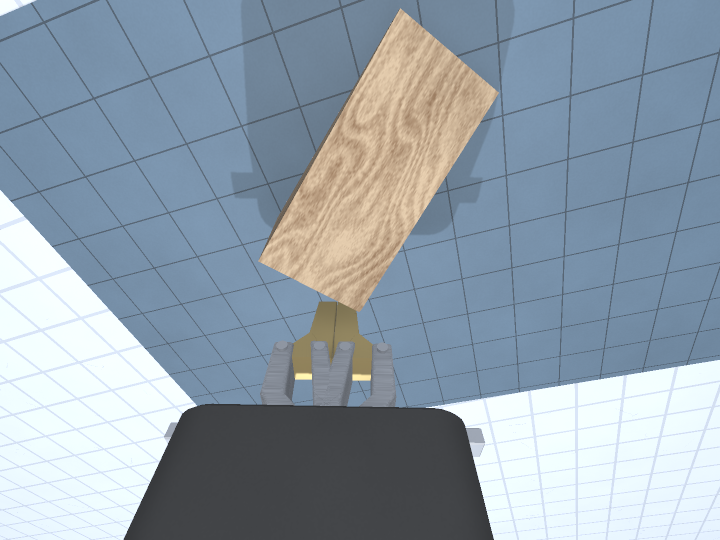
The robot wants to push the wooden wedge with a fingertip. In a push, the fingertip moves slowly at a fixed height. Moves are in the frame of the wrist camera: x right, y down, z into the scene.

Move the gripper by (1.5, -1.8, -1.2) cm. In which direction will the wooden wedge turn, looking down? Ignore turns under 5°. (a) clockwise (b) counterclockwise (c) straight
b

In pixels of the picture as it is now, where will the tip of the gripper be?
(367, 276)
